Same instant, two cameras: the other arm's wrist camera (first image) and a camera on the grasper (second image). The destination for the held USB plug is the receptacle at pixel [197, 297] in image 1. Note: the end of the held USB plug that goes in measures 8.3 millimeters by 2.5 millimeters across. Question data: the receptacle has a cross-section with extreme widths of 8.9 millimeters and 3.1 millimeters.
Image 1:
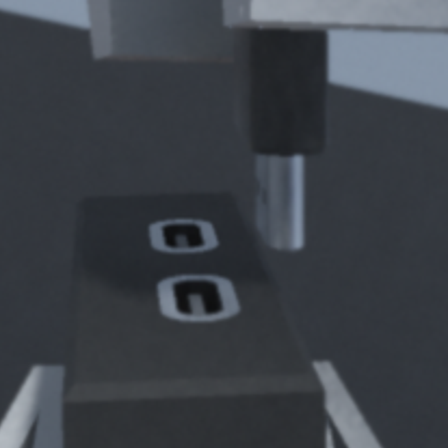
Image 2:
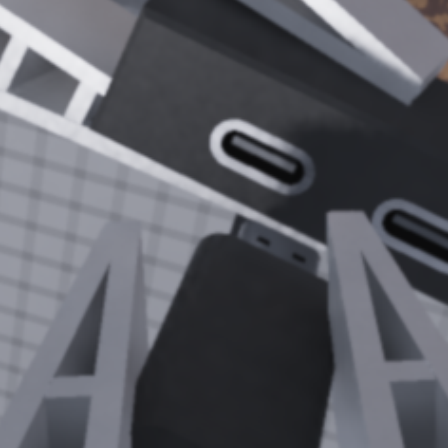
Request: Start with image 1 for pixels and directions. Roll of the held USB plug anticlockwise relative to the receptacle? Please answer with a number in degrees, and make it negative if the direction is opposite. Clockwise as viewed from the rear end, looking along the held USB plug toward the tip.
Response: 0
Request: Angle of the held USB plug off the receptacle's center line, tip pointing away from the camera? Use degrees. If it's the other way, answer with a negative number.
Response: 0
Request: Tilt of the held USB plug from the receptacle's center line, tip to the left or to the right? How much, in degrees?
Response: left, 1 deg
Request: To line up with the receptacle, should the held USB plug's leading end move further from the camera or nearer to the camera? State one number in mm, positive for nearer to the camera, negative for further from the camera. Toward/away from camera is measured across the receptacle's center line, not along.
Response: 5.7
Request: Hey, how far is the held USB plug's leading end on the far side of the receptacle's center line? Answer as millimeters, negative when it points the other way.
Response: 5.7
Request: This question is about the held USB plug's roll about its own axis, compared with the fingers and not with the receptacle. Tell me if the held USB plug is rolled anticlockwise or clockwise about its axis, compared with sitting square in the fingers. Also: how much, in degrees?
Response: clockwise, 25 deg
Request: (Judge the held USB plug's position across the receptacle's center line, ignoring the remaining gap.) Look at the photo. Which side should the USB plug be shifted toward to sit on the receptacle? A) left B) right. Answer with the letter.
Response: A
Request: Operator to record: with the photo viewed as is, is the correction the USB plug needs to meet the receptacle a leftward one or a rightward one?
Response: Leftward
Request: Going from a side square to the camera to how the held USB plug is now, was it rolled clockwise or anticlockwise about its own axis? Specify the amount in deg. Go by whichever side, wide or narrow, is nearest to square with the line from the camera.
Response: anticlockwise, 7 deg
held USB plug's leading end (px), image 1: (279, 237)
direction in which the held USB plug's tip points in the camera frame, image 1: [0.01, 1.00, 0.08]
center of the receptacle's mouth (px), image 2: (262, 157)
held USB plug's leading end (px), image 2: (281, 243)
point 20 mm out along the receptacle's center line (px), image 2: (225, 251)
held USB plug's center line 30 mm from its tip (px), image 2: (222, 433)
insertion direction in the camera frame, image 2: [0.17, -0.20, 0.97]
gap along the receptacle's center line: 2.6 mm
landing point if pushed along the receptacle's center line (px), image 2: (284, 232)
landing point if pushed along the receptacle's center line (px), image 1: (280, 273)
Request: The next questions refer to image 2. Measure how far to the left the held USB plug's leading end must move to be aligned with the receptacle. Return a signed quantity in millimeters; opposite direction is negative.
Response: 4.4
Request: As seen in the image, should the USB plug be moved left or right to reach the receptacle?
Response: Left
